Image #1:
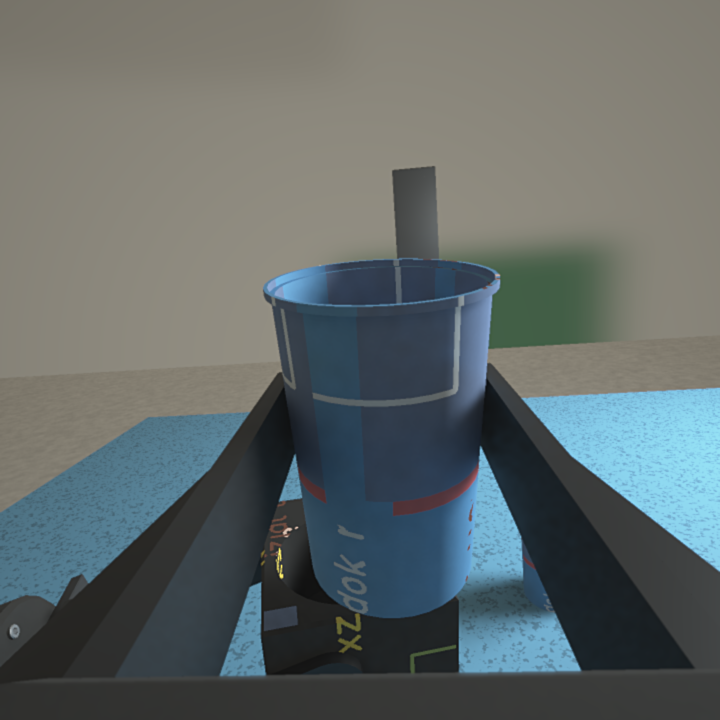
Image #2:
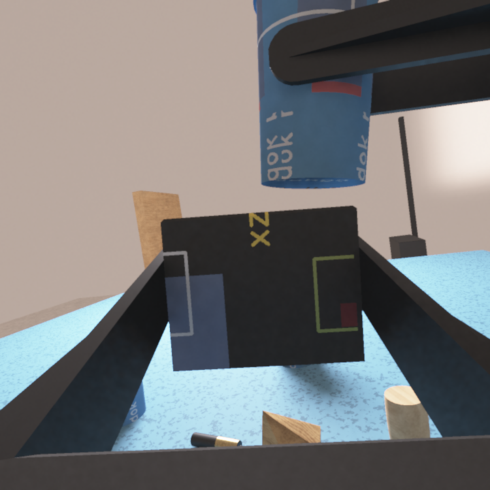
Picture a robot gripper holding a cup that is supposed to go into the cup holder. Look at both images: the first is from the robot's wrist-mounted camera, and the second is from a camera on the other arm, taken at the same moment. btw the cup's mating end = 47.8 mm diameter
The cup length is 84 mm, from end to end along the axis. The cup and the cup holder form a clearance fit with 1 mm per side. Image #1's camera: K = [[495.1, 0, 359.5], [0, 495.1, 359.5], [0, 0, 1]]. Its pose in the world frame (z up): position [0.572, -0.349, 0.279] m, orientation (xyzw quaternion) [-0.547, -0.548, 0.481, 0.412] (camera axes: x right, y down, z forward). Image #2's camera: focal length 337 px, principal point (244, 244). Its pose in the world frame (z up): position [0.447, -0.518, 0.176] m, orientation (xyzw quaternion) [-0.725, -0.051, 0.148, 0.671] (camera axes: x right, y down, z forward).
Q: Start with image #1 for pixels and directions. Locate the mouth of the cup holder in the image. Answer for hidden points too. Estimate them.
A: (348, 551)
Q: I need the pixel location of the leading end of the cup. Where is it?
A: (391, 552)
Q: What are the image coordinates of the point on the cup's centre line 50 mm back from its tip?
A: (385, 403)
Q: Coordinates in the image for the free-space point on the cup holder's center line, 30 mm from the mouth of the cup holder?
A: (342, 473)
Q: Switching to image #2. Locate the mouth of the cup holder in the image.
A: (269, 214)
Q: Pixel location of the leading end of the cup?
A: (311, 184)
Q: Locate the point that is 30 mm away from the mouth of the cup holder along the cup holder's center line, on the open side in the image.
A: (264, 145)
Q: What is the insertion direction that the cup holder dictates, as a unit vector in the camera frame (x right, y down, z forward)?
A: [0.07, 1.00, 0.05]
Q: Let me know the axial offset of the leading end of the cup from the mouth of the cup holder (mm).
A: 13.0 mm
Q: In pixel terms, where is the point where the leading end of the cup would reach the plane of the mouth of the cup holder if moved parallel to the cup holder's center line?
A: (313, 211)
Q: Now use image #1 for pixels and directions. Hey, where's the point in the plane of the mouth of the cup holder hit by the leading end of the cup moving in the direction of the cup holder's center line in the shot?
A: (392, 588)
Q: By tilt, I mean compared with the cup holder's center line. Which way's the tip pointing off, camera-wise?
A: Away from the camera.
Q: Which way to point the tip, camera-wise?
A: Toward the camera.
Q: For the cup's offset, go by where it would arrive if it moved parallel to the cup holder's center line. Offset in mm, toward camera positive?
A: 19.2 mm
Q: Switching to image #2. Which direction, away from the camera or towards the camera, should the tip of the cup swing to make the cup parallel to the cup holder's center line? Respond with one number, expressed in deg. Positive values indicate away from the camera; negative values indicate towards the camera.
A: 0
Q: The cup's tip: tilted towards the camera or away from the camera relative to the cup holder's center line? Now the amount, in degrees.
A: 0°
